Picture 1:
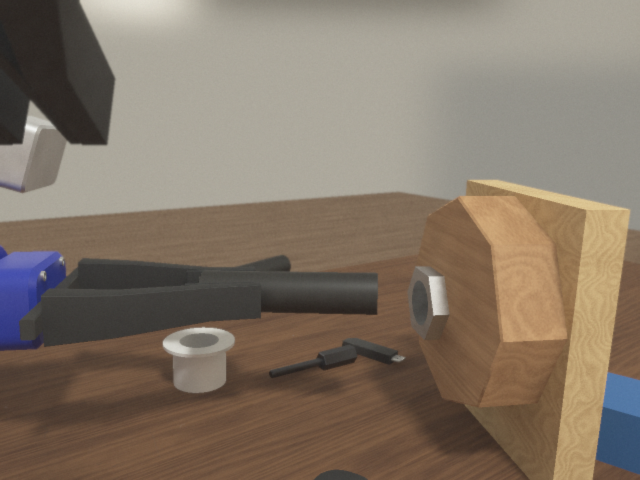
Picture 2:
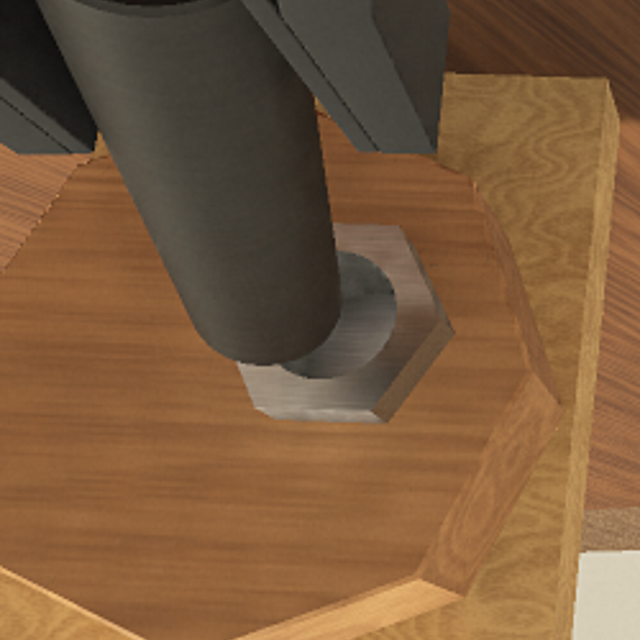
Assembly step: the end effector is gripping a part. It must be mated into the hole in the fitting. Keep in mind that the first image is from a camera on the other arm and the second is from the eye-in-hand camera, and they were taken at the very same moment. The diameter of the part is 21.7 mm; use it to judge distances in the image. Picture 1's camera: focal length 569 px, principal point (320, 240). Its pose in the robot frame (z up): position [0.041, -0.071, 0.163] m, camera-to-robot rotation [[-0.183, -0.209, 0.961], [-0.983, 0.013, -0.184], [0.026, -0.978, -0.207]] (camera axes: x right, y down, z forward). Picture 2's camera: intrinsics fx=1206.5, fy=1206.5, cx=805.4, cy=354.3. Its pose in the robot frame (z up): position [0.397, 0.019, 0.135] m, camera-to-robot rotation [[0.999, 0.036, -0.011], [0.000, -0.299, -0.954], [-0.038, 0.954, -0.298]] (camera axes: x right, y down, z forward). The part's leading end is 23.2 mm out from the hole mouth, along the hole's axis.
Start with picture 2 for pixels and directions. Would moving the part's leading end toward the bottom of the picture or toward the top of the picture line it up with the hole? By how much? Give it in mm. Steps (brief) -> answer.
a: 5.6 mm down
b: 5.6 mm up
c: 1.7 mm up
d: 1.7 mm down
Tip at (266, 298), hole at (328, 314)
Gap along the axis ≈ 23.2 mm
Pushed straight in, it lands at (324, 344)
Its miss has a component of 31.1 px toward the bottom of the picture
Scale that way ≈ 5.56 px/mm
Offset = 31.1 / 5.56 = 5.6 mm
So: b
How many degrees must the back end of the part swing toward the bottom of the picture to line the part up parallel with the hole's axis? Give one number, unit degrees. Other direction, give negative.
2
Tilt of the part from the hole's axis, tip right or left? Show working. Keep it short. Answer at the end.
Tip at (266, 298)
50 mm back along its center line: (219, 143)
If it were straight, that would be at (78, 147)
The difference has a component of 128.5 px right
At about 8.74 px/mm, that's 128.5 / 8.74 = 14.7 mm
Its back end leans asin(14.7 / 50) = 17° that way, so its tip points left
So: left
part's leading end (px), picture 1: (377, 293)
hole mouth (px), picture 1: (419, 302)
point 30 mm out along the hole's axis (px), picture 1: (364, 304)
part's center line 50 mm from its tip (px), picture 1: (282, 292)
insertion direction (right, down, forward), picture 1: [0.98, -0.01, 0.18]
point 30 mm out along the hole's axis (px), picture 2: (252, 247)
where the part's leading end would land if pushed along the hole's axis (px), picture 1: (420, 292)
